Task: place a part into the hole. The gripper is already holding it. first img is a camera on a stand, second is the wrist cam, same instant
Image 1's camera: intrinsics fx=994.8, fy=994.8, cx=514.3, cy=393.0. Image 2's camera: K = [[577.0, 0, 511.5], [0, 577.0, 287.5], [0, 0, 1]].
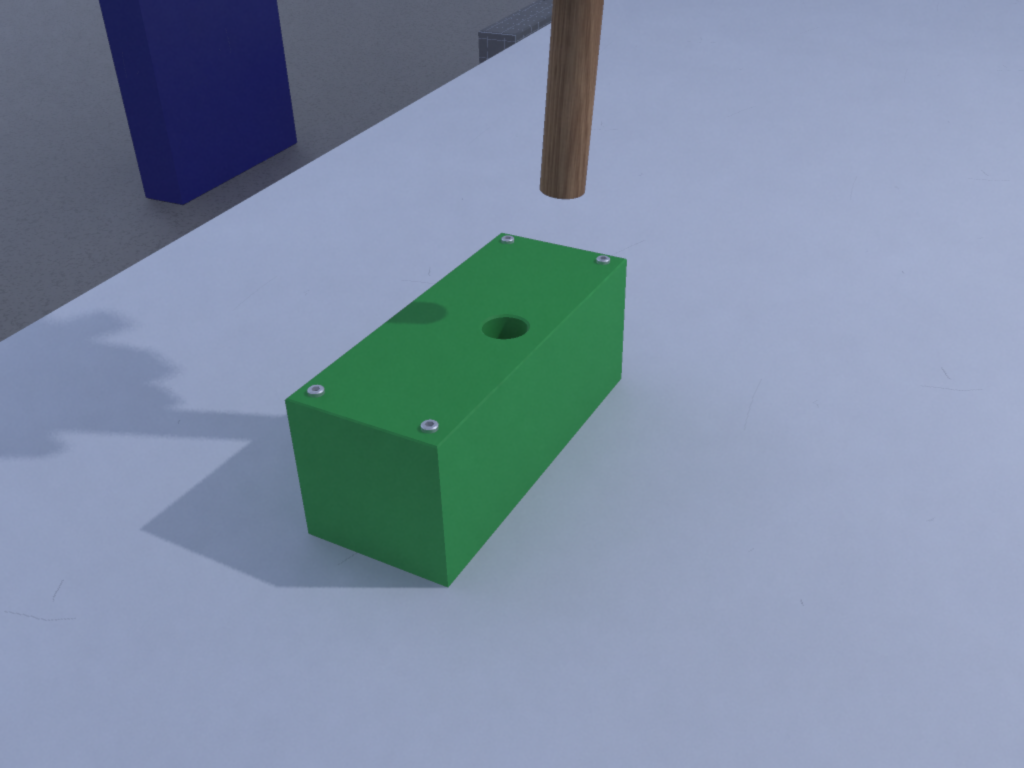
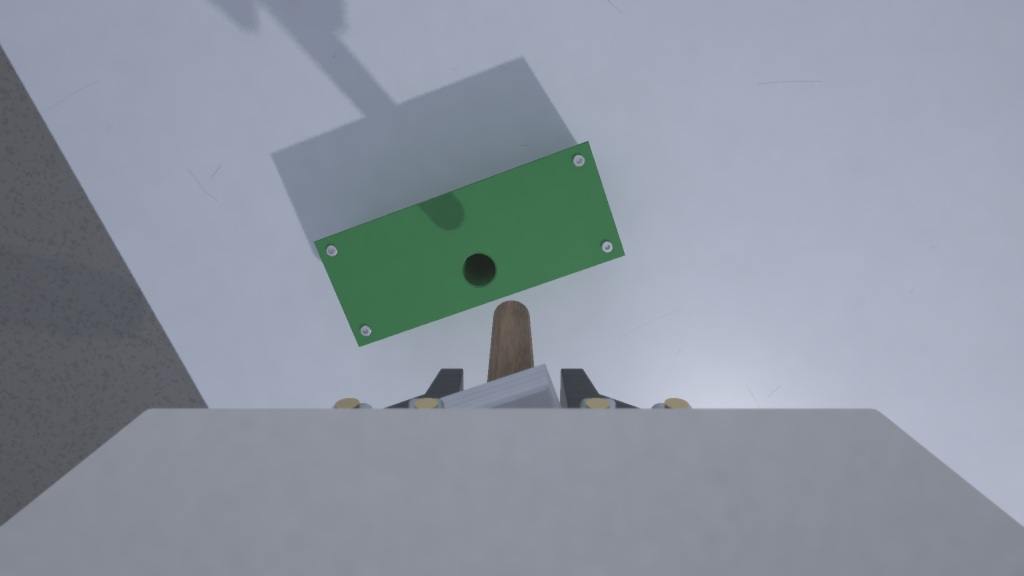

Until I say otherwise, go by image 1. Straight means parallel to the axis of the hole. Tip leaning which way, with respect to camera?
Away from the camera.

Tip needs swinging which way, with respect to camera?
Toward the camera.

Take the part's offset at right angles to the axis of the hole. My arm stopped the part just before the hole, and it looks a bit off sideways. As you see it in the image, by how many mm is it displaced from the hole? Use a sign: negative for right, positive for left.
-15 mm

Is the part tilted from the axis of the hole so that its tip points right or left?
Left

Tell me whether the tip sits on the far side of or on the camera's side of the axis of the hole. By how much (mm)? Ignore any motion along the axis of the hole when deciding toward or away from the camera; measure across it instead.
Far side, 3 mm

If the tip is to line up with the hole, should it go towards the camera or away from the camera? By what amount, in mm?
Towards, 3 mm
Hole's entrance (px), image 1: (504, 326)
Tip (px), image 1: (562, 189)
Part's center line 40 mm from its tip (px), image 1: (576, 26)
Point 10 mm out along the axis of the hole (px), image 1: (503, 293)
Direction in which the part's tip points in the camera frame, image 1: [-0.05, 0.81, 0.58]
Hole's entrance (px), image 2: (478, 270)
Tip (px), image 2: (511, 317)
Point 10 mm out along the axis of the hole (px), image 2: (476, 275)
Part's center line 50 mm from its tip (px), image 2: (511, 389)
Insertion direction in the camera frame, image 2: [0.03, -0.21, 0.98]
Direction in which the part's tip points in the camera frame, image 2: [0.00, -0.28, 0.96]
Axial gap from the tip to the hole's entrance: 38 mm
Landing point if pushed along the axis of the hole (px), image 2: (514, 291)
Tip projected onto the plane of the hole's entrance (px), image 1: (561, 320)

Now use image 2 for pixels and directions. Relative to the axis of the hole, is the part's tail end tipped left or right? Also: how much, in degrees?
Right, 2°

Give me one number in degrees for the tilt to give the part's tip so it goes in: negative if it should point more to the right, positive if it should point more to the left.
-2°

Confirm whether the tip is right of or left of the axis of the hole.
Right

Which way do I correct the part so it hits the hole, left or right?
left
